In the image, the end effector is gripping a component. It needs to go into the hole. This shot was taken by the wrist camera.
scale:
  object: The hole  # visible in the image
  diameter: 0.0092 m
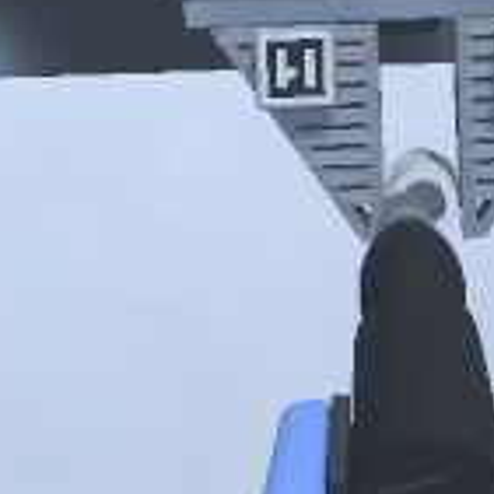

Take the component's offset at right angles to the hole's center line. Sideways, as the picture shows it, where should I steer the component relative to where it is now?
Further right

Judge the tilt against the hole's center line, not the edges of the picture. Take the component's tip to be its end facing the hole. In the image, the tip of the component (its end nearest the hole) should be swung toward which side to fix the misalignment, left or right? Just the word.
right

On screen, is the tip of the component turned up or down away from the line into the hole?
up

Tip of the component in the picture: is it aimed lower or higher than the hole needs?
higher

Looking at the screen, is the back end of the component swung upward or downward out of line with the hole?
downward
